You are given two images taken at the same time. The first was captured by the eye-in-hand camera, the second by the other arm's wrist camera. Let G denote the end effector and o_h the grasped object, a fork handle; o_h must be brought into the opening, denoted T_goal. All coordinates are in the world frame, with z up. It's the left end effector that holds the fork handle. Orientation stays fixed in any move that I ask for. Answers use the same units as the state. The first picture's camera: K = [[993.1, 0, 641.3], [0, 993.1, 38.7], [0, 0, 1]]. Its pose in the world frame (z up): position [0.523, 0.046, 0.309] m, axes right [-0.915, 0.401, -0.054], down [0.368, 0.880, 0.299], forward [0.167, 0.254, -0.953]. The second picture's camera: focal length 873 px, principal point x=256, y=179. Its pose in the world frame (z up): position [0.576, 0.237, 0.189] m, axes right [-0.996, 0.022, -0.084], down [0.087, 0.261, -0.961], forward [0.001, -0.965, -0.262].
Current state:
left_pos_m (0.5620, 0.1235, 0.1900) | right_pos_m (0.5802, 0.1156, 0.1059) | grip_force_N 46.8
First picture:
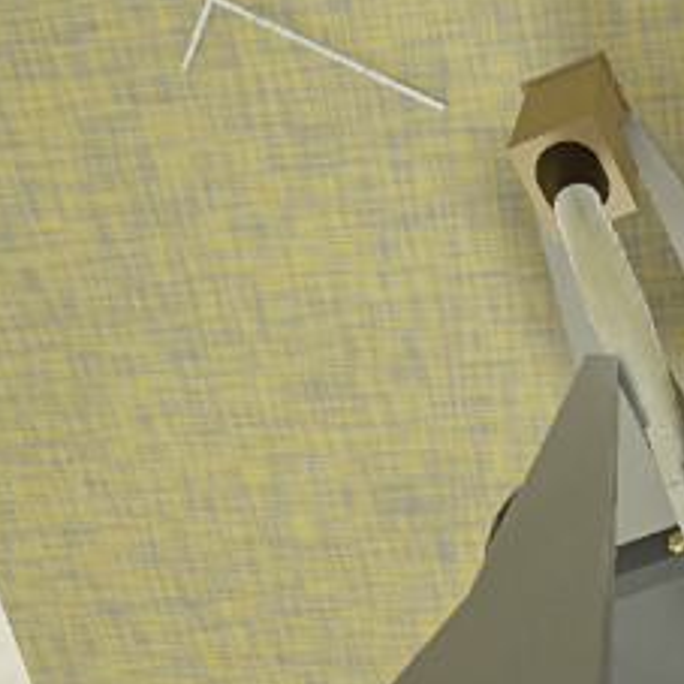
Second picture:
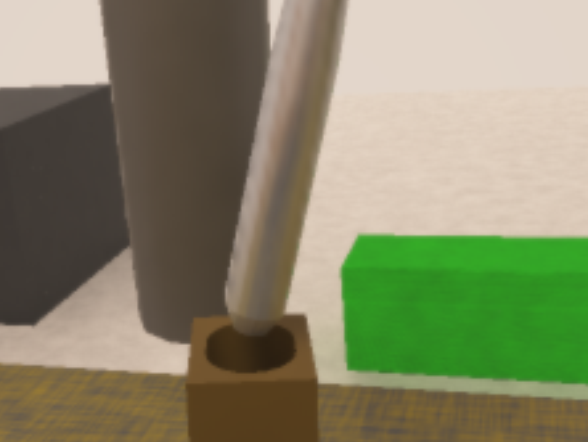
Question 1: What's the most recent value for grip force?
46.8 N
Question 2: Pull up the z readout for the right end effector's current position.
0.1059 m
